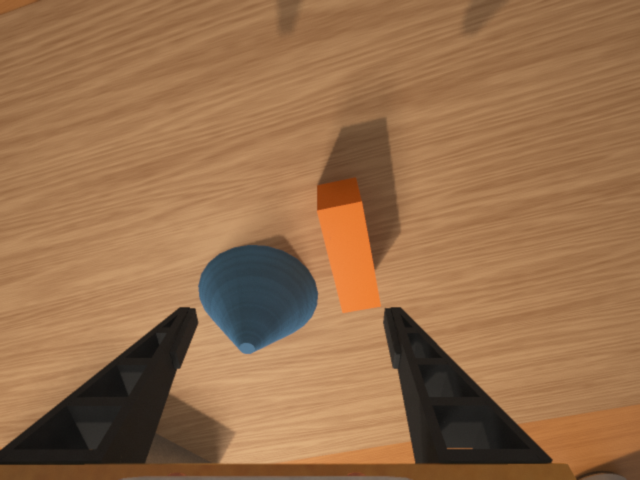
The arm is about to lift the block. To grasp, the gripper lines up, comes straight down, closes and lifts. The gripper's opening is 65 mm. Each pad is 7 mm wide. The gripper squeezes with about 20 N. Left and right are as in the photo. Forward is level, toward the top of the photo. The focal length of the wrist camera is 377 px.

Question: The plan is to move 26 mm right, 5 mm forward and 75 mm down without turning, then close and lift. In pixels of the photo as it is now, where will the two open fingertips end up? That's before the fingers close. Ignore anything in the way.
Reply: [286, 209] and [412, 209]

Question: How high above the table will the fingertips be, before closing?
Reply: 11 mm

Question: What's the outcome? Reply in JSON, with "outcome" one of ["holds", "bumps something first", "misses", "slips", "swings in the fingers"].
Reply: {"outcome": "holds"}
